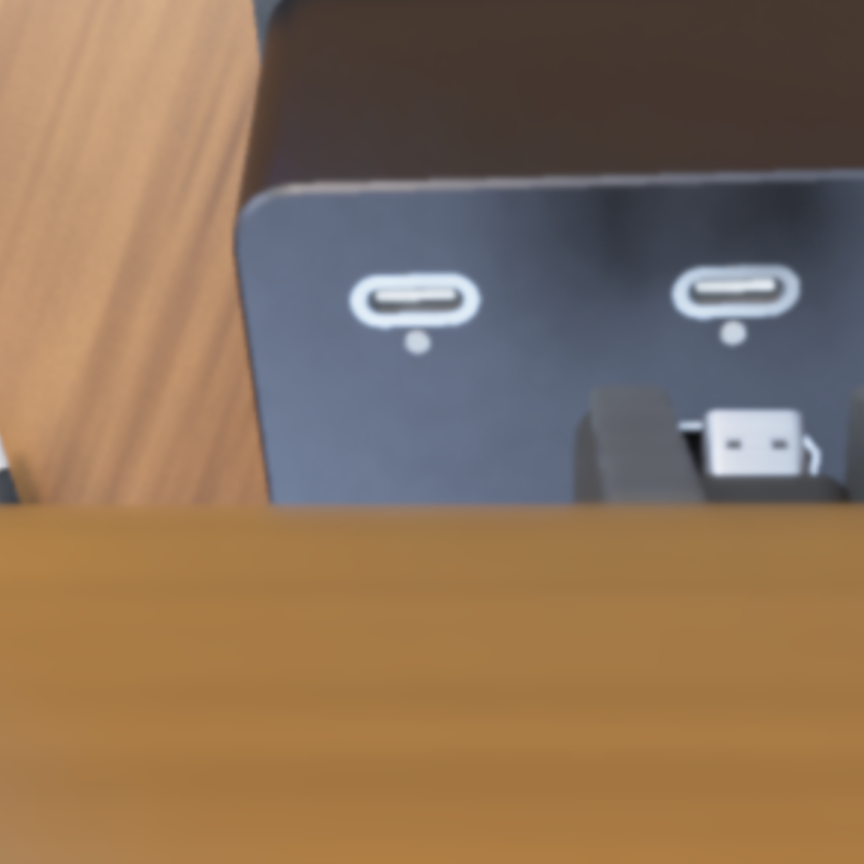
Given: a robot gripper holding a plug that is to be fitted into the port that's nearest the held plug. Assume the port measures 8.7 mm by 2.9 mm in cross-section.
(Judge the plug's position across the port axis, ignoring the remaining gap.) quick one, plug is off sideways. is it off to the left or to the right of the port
to the left

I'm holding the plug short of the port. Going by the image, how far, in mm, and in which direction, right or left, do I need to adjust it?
1 mm, right

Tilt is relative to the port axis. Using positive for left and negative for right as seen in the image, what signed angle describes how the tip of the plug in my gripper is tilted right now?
-7.3°

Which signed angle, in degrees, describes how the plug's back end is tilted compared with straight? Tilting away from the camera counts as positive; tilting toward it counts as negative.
+20.3°

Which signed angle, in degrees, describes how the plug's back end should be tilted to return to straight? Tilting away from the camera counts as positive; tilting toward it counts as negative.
-20.3°

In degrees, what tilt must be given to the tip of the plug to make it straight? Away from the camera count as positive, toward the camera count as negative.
+20.3°

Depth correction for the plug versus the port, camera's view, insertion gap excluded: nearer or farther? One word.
nearer
